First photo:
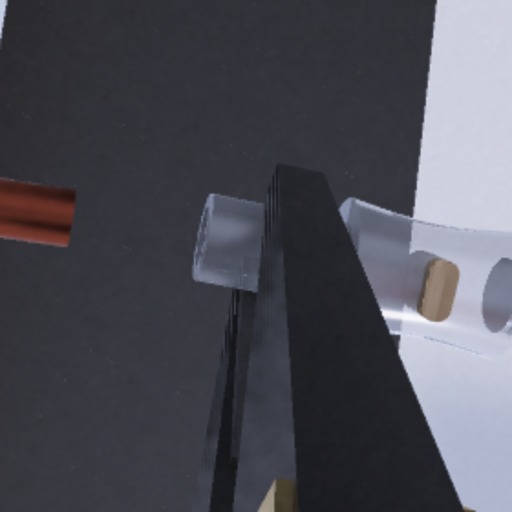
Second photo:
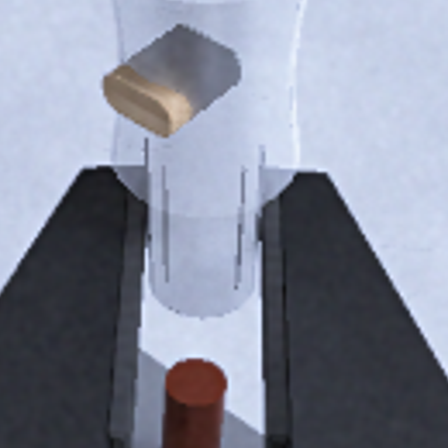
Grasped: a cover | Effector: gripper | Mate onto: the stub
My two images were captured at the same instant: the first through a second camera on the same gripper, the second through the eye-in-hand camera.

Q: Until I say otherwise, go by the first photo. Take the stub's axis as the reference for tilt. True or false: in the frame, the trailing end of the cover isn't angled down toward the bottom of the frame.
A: False
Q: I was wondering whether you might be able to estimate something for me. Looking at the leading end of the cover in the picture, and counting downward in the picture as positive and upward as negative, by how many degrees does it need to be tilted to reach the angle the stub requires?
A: +2°
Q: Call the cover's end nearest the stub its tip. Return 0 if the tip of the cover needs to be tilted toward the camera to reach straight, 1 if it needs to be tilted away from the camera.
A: 0
